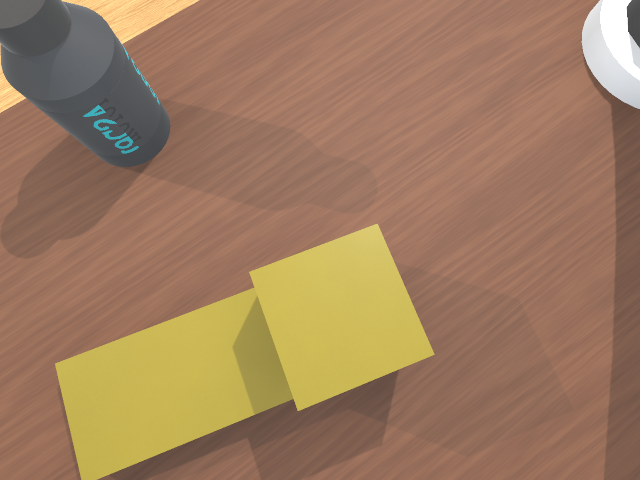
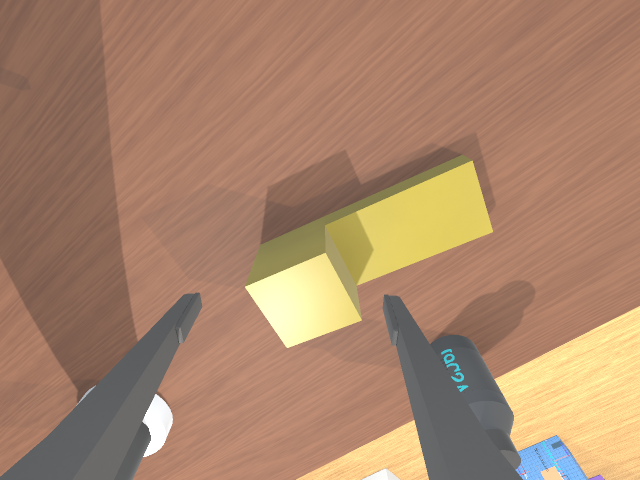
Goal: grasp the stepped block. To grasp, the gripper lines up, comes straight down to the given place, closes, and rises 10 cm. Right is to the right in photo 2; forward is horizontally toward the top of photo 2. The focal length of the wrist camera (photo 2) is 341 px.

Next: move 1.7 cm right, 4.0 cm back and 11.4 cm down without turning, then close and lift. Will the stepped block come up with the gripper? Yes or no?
No

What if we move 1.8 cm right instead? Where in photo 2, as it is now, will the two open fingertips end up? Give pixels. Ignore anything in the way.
(253, 299) and (435, 301)

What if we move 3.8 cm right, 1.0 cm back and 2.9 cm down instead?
(311, 278) and (456, 280)

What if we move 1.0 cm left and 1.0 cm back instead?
(179, 321) and (354, 323)

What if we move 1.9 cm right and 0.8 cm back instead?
(258, 317) and (434, 319)
